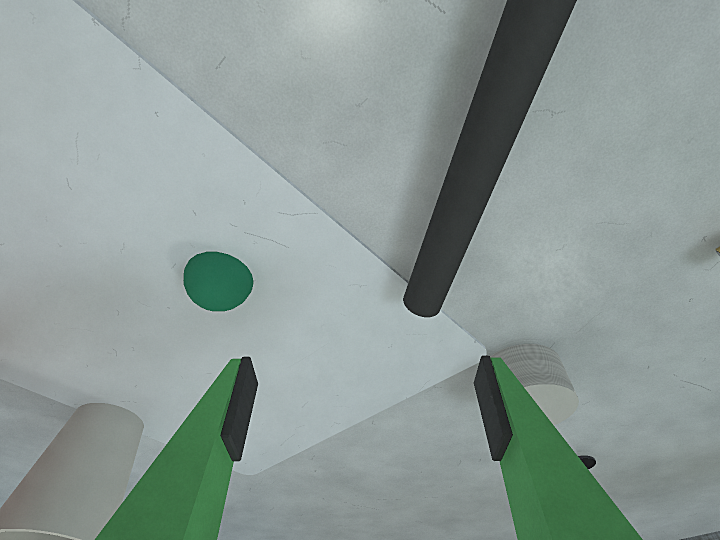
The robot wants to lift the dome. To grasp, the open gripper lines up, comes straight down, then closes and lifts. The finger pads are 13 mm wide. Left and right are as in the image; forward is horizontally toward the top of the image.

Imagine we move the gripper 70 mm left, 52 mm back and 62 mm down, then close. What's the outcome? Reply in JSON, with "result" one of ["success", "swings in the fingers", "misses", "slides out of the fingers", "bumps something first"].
{"result": "misses"}

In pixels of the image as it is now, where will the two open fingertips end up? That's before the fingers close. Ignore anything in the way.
(152, 328) and (282, 327)
